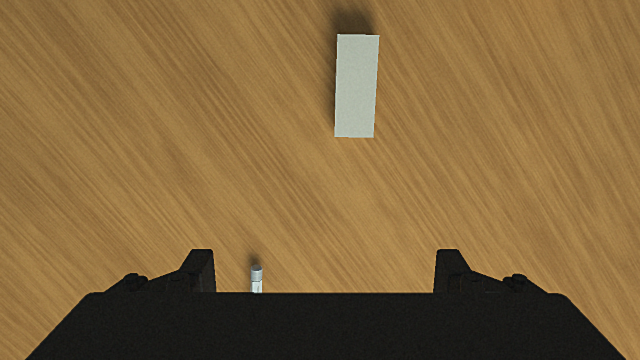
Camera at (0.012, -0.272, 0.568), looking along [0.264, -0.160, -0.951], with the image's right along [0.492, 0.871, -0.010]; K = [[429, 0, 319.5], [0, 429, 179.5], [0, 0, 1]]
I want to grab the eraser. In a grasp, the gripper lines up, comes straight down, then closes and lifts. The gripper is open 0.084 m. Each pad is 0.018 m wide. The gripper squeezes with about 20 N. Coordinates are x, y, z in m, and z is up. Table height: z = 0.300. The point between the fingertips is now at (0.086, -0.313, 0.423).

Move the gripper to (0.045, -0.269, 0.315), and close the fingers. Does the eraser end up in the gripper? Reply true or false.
false

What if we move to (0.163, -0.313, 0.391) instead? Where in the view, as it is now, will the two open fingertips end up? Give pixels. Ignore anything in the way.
(316, 359) and (483, 359)

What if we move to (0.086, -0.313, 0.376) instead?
(238, 224) and (410, 224)

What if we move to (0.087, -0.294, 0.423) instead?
(258, 254) and (481, 254)

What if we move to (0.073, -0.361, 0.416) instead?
(103, 291) and (308, 292)

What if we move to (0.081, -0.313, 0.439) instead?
(196, 286) and (439, 287)

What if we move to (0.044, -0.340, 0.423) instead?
(91, 215) and (319, 215)
